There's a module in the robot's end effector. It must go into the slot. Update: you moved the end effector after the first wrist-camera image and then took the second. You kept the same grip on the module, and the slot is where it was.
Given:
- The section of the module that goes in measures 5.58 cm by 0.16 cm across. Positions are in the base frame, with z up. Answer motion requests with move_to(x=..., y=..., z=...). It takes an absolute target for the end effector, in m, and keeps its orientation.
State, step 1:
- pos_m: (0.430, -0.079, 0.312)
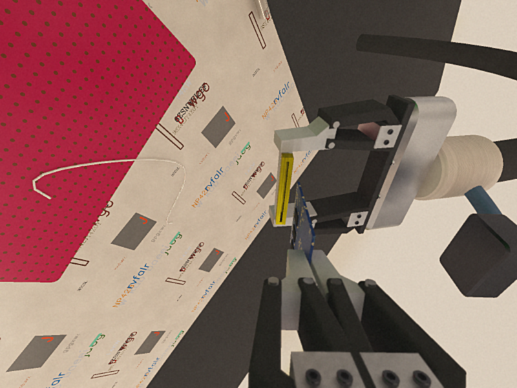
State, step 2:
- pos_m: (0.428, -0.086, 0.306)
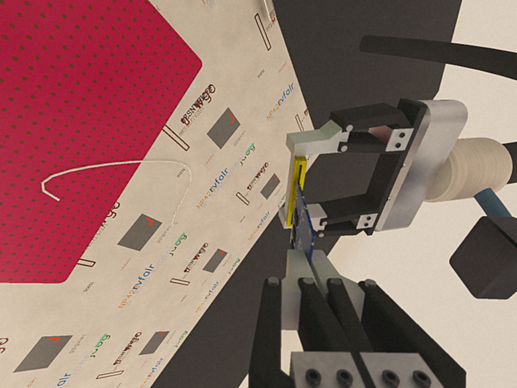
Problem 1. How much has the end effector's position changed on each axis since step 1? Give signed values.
(-0.002, -0.007, -0.006)
